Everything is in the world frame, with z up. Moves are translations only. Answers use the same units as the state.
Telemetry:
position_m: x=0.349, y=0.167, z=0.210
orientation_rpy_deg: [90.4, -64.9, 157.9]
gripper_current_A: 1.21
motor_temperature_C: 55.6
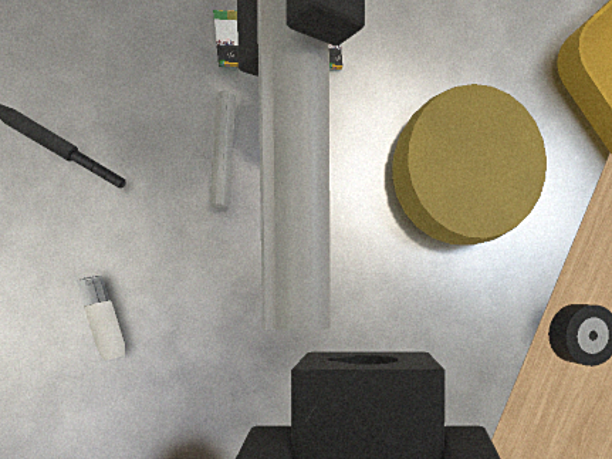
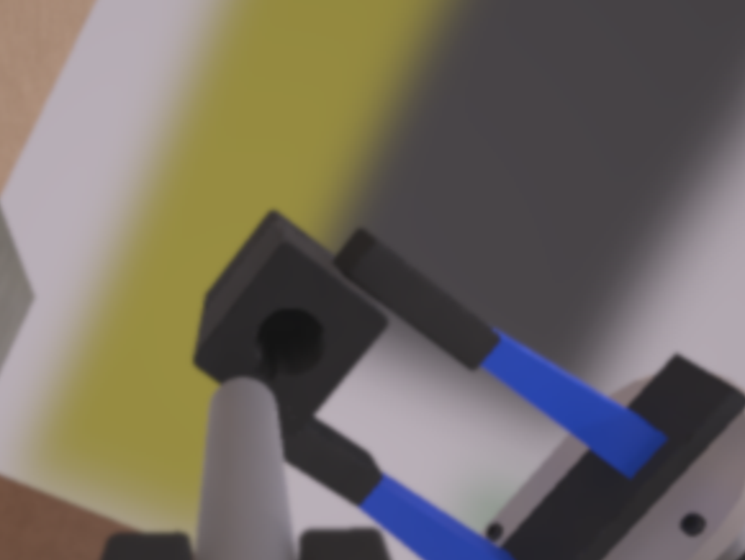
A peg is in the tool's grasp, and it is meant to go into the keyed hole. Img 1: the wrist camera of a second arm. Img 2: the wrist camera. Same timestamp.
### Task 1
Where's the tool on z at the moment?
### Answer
0.210
